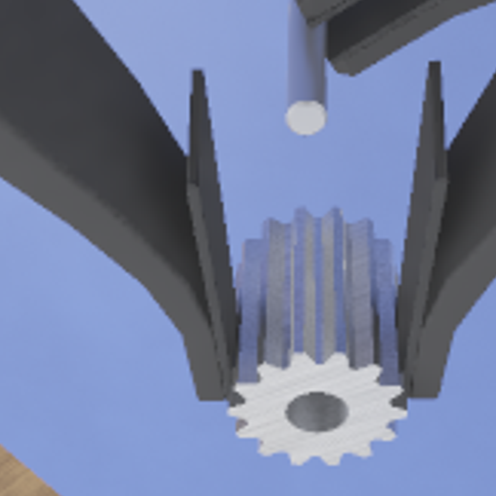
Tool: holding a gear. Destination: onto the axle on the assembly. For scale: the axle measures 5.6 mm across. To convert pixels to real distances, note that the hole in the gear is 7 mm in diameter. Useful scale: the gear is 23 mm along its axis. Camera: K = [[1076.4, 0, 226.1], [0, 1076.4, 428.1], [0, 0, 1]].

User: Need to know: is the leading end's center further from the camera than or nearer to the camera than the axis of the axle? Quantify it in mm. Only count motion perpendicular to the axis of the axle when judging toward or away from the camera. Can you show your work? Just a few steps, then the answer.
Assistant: Leading end at [316, 268], axle at [306, 120]
Gap along the axis ≈ 23.6 mm
Pushed straight on, it lands at [315, 149]
Its miss has a component of 29.6 px further from the camera
Scale that way ≈ 6.2 px/mm
Offset = 29.6 / 6.2 = 4.8 mm
Answer: further, 4.8 mm

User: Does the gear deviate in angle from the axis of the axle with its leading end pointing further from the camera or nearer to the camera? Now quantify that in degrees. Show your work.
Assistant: Leading end at [316, 268]
20 mm back along its center line: [316, 391]
If it were straight, that would be at [316, 391]
The difference has a component of 0.0 px nearer to the camera
At about 5.86 px/mm, that's 0.0 / 5.86 = 0.0 mm
Its rear end leans asin(0.0 / 20) = 0° that way
Answer: 0 degrees
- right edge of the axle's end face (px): [324, 119]
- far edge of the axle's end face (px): [306, 134]
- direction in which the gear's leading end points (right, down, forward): [0.05, -0.78, 0.62]
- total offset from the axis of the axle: 4.9 mm
